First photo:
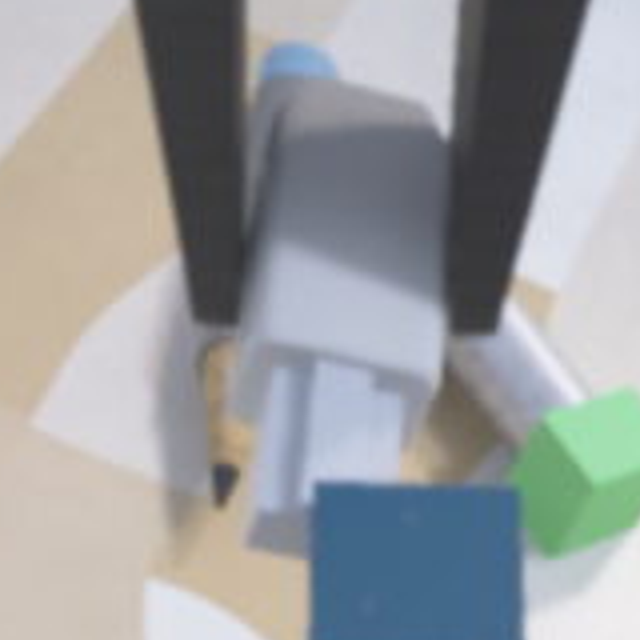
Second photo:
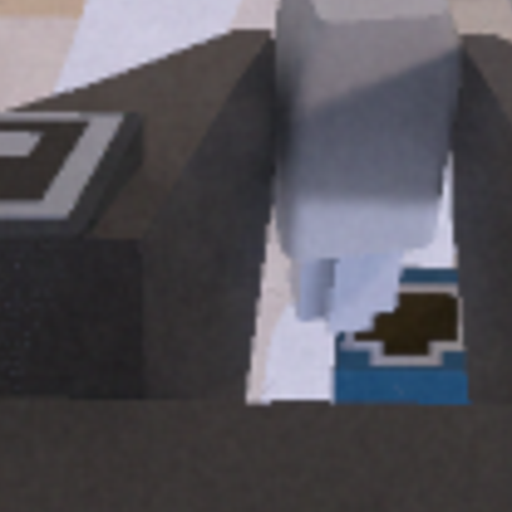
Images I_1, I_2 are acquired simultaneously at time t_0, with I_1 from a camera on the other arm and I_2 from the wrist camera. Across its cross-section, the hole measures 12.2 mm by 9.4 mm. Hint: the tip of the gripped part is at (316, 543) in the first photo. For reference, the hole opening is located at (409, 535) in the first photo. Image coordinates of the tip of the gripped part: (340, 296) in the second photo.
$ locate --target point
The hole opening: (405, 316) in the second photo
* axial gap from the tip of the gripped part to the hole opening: 0.5 mm
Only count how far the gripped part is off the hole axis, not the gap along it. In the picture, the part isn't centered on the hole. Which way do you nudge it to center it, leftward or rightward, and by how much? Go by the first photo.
Rightward, 7.8 mm
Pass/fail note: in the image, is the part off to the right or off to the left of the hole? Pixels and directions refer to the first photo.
Off to the left
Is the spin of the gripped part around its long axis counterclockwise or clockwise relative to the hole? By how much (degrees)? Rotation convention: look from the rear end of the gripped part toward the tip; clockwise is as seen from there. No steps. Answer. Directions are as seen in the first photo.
counterclockwise, 12°
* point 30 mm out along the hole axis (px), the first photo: (406, 257)
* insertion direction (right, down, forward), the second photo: [-0.02, 0.75, 0.66]
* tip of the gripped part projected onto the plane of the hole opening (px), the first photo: (316, 548)
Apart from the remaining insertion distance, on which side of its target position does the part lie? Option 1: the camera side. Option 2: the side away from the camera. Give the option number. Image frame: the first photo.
2
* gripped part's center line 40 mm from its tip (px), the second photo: (368, 46)
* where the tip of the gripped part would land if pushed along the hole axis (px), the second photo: (340, 299)
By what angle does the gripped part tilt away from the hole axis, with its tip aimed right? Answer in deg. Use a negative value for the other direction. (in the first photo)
-4
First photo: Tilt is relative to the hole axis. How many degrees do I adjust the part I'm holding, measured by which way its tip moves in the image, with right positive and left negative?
4°
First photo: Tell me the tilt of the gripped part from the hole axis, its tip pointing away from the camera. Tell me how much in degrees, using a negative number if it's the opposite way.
0
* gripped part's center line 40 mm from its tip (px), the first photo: (350, 189)
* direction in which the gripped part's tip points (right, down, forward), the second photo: [-0.09, 0.75, 0.66]
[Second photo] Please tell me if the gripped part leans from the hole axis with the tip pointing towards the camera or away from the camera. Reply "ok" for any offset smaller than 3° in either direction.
ok
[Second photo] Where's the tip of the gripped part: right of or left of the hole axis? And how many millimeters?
left, 7.8 mm
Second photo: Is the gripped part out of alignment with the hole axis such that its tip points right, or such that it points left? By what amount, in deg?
left, 4°
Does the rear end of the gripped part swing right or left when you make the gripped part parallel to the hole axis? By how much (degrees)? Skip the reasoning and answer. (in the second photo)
left, 4°
